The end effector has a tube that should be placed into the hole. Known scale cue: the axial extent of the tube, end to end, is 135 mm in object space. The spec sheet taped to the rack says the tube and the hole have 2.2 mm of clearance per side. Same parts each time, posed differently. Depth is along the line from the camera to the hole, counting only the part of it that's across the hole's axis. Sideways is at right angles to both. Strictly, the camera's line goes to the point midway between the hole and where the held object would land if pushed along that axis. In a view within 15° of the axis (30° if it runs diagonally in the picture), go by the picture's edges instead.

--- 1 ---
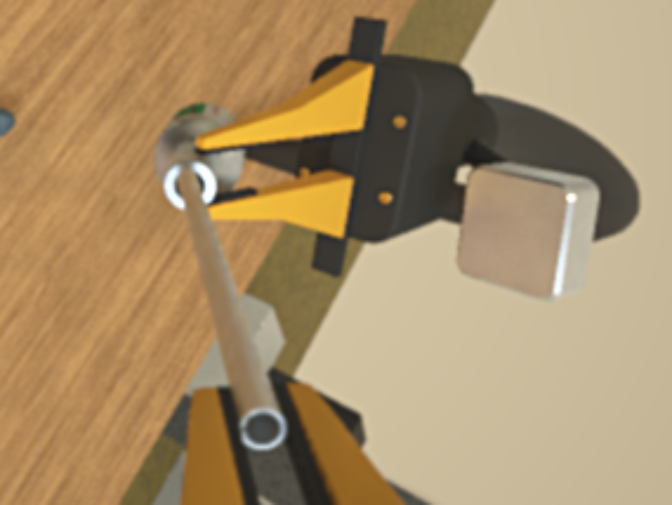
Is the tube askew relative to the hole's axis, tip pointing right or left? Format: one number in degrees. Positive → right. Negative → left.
-10
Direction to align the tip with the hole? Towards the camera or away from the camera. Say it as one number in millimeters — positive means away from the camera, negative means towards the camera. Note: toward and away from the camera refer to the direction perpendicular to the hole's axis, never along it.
+4
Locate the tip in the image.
[187, 178]

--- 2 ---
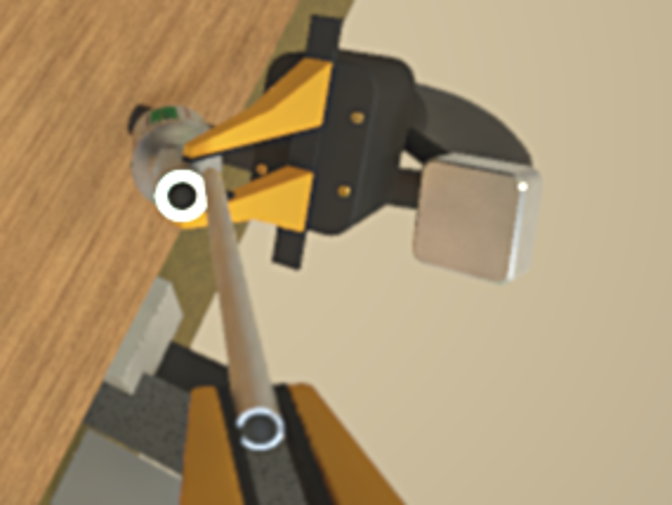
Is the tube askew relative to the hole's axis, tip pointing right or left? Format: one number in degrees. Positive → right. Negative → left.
+3
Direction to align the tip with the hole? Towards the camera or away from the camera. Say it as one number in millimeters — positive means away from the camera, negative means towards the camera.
+4
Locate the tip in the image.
[210, 177]

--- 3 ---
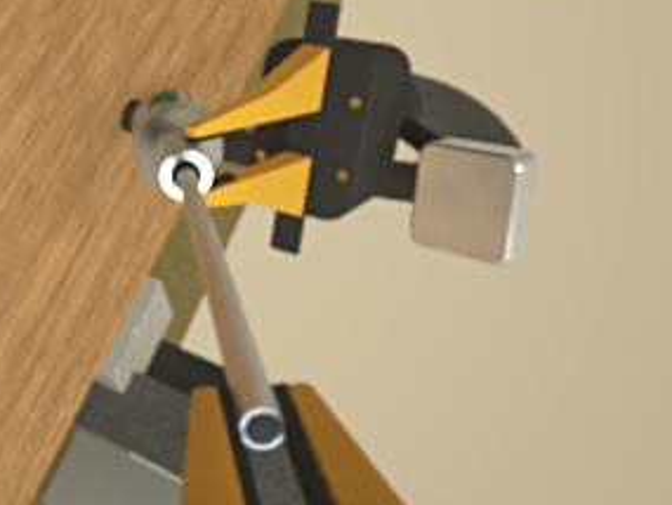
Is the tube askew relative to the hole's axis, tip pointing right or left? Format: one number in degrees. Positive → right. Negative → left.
0
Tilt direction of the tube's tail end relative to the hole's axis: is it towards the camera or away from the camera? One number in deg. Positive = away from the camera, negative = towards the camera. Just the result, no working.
0
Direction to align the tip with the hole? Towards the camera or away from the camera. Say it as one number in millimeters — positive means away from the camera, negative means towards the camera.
0
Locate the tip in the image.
[187, 178]

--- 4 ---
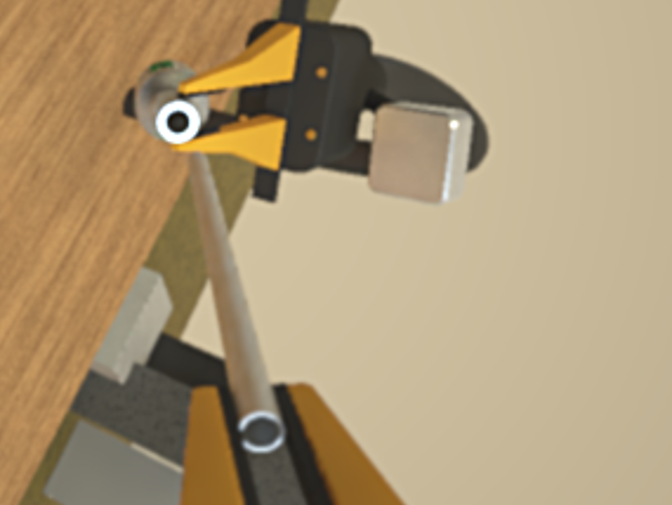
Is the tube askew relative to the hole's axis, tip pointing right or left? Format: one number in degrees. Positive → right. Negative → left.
+1
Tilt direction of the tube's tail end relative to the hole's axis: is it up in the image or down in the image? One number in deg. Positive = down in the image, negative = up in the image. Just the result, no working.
+3
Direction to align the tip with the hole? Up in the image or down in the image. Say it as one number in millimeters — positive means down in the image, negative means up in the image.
+2
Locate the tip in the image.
[196, 160]

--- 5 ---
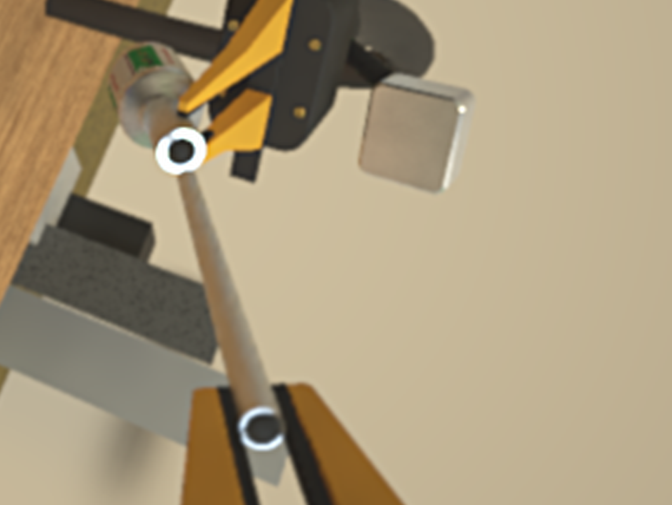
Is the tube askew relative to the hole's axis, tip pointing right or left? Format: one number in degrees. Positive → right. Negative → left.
+2
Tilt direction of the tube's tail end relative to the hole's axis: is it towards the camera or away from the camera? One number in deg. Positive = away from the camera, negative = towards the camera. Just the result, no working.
-14
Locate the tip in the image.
[187, 178]

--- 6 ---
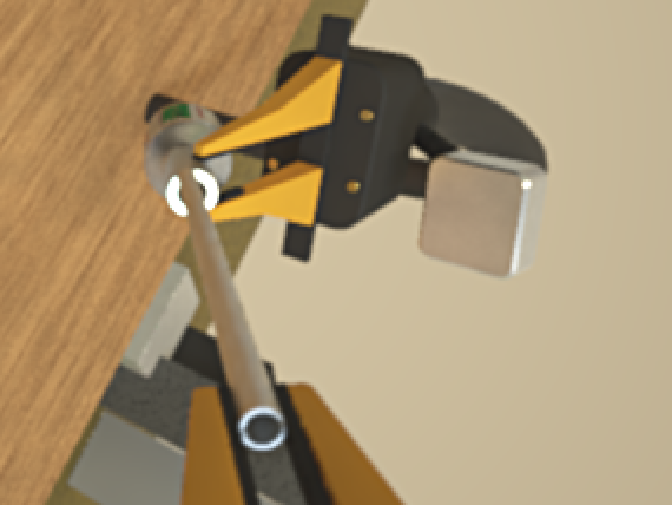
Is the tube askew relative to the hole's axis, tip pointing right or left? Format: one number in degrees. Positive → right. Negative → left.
-2
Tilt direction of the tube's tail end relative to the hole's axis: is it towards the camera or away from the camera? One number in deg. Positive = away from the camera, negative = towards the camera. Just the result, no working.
-1
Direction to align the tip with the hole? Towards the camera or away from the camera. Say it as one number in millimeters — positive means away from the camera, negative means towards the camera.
+9
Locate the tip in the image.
[187, 178]

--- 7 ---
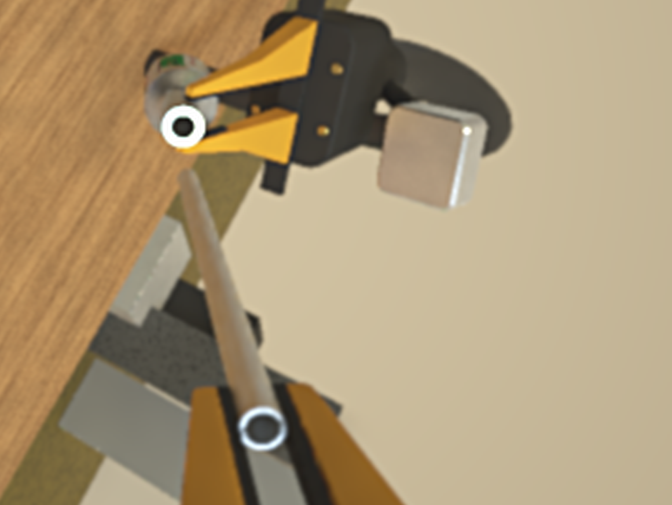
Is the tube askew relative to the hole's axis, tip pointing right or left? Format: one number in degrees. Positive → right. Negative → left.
-3
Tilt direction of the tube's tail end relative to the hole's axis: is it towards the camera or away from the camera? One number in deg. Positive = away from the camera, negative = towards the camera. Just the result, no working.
-4
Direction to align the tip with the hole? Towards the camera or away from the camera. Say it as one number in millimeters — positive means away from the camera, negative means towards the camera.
+3
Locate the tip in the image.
[187, 178]

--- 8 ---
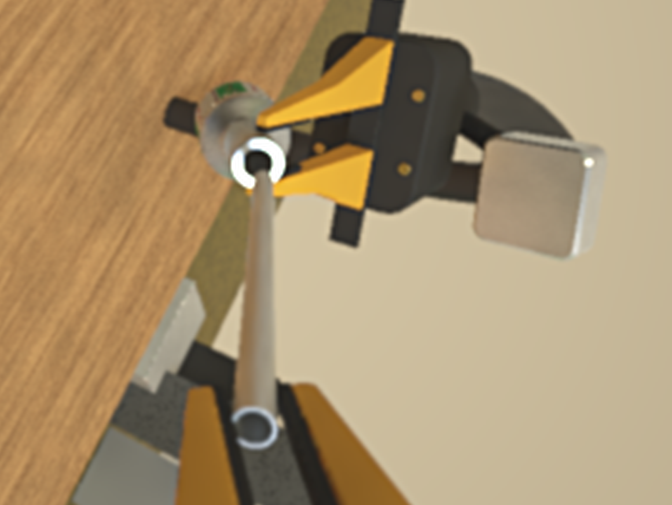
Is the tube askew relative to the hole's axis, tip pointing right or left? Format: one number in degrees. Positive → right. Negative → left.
+8
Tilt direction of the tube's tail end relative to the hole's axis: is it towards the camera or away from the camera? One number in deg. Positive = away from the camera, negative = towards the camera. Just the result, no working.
-4
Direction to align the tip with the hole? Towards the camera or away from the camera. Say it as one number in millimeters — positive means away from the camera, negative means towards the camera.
-3
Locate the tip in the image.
[263, 180]
